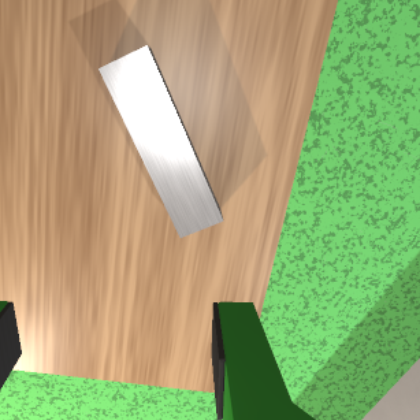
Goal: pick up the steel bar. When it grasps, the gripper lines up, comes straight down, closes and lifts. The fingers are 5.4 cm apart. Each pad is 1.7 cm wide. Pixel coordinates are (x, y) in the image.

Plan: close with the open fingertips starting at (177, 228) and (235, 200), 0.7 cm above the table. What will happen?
It swings in the fingers, since they grip too far from its center of mass.
